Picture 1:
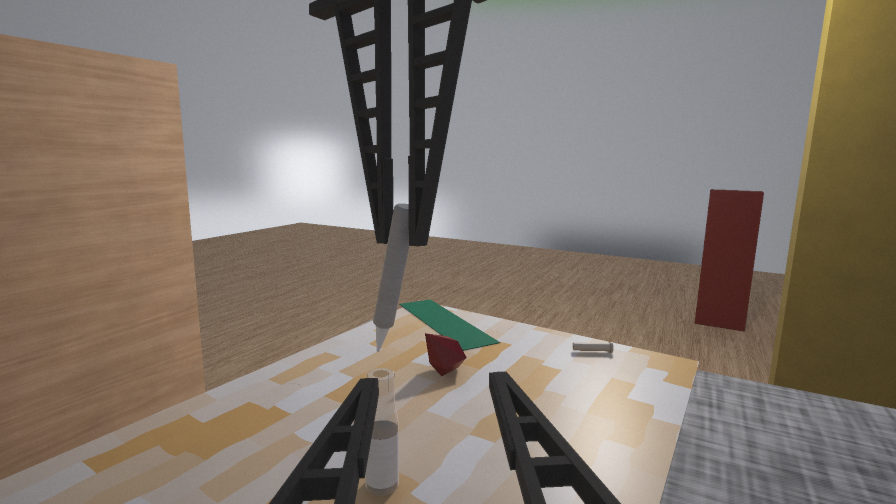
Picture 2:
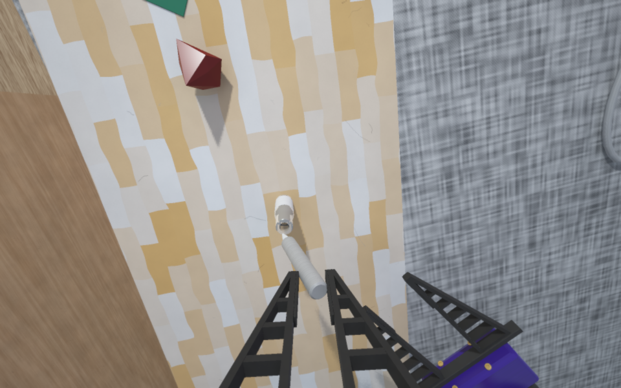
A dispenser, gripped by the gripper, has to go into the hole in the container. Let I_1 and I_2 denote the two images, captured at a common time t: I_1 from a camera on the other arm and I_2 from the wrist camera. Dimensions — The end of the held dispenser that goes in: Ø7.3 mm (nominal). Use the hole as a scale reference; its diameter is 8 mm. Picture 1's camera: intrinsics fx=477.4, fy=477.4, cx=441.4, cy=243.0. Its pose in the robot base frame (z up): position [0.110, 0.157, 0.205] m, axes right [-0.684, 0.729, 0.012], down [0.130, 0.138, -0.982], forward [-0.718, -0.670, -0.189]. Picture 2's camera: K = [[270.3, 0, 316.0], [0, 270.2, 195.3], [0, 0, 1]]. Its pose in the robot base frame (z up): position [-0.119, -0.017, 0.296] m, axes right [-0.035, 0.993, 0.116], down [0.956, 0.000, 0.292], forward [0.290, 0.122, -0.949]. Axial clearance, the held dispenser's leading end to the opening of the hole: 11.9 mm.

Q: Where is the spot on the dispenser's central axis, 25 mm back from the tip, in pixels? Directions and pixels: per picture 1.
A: (386, 306)

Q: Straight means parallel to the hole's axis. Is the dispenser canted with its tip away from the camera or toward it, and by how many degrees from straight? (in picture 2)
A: Tip away from the camera, 2°

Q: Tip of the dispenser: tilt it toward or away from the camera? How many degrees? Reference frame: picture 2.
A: Toward, 2°

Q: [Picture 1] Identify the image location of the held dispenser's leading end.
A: (377, 351)

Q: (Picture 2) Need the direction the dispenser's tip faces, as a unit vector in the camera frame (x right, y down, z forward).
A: [-0.36, -0.26, 0.90]

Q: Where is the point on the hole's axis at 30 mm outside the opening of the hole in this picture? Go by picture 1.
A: (380, 316)

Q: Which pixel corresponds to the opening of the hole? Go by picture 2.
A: (284, 227)

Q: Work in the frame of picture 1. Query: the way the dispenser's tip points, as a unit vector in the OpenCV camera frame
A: [-0.21, 0.92, 0.33]

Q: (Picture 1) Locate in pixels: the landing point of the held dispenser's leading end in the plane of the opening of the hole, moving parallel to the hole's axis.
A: (378, 373)

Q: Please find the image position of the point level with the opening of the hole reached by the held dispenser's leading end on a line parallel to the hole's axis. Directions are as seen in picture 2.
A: (282, 228)

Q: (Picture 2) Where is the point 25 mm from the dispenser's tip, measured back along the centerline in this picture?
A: (291, 248)

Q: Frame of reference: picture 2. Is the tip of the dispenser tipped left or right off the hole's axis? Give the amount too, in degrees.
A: 14° left

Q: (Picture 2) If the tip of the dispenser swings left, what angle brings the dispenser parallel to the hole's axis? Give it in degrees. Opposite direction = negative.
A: -14

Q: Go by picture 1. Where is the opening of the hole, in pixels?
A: (380, 373)

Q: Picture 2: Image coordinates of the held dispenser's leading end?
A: (282, 234)

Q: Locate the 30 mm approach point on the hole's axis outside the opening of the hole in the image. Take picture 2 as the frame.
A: (284, 244)

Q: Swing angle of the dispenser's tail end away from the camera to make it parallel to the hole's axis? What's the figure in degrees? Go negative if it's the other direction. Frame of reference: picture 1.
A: 10

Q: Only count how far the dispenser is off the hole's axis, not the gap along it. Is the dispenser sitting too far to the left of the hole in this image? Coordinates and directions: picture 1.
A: Yes

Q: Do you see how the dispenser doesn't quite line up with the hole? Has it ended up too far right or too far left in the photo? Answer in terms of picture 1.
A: It's ended up too far left.
